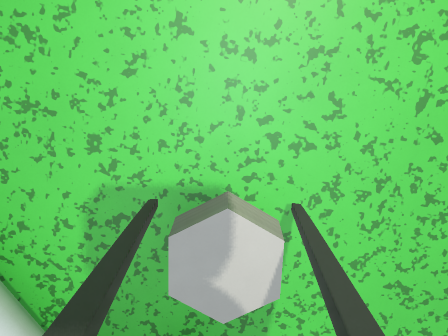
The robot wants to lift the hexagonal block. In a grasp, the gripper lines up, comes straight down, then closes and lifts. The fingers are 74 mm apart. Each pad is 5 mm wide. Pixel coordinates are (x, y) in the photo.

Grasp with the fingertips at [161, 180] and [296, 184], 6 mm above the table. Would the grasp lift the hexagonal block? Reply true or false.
false
